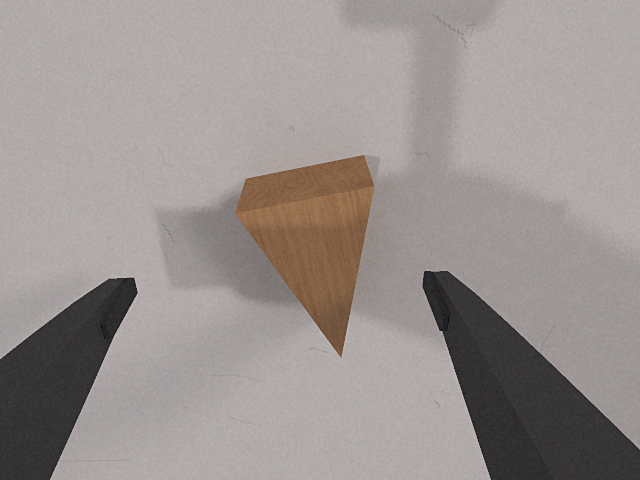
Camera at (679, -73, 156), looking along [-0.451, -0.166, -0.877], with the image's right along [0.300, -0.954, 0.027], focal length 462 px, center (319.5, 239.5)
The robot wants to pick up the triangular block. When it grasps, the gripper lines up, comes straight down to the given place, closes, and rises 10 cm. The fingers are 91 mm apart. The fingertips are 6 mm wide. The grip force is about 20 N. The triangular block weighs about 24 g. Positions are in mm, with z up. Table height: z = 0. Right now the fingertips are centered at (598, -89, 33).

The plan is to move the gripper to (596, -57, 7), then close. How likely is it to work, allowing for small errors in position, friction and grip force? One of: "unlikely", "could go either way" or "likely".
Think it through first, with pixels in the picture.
Open fingertips: (68, 226) and (324, 221)
Their height above the table: 7 mm
Way in: a finger hits the triangular block at (332, 258).
Answer: unlikely
